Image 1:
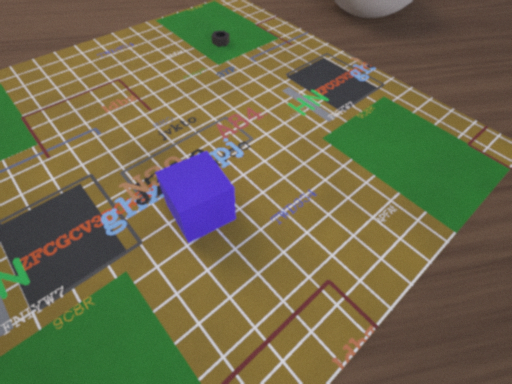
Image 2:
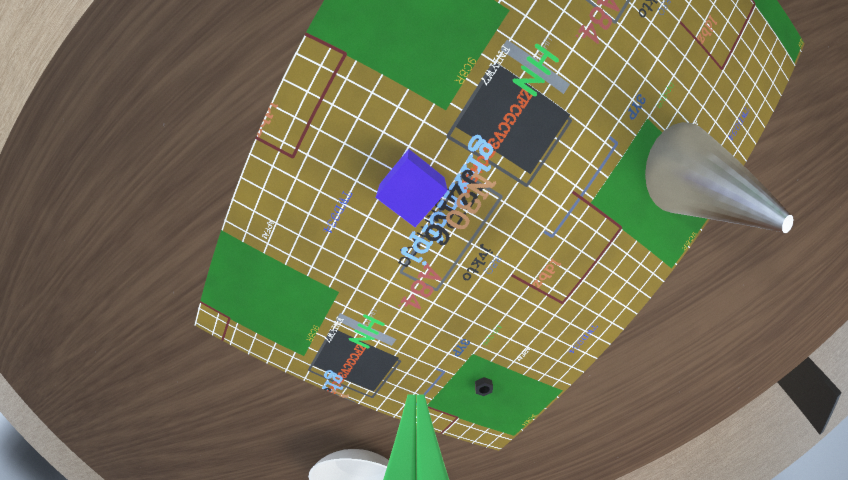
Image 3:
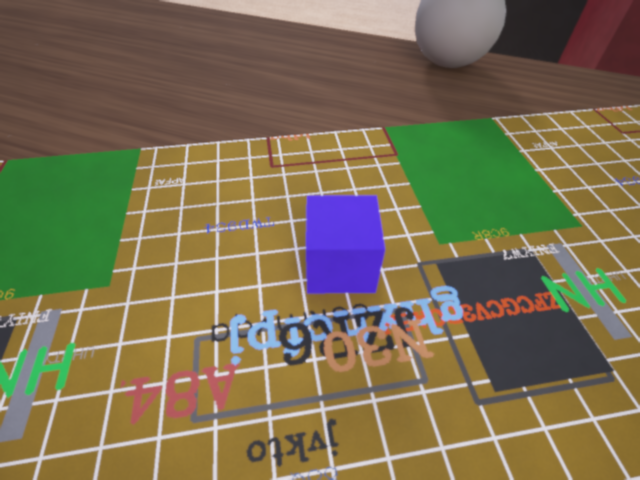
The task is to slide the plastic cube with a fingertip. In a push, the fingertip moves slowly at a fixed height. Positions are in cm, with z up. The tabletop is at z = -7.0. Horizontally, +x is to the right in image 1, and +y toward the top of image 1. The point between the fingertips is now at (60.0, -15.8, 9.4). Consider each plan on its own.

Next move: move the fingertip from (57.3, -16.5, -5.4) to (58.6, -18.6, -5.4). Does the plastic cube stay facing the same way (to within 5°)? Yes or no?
Yes

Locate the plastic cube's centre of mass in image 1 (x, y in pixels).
(197, 196)

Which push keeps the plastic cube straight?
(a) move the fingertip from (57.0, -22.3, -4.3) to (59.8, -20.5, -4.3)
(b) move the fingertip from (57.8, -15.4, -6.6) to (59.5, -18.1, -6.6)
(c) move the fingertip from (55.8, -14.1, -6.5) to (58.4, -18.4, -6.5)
(c)

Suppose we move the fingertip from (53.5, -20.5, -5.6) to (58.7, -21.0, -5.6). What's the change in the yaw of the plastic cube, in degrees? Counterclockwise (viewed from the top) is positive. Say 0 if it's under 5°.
30

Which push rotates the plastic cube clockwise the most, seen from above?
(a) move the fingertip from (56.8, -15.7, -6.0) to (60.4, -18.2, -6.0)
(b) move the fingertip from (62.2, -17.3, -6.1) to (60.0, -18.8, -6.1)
(a)

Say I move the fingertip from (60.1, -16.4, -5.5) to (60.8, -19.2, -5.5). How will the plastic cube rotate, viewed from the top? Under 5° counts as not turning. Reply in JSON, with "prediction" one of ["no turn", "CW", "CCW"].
{"prediction": "CW"}

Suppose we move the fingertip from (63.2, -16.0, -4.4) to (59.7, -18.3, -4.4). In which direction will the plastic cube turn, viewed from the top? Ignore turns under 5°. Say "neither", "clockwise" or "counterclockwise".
counterclockwise

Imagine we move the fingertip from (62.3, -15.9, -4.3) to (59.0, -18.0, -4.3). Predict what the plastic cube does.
It slides, and turns counterclockwise by about 25° (seen from above).
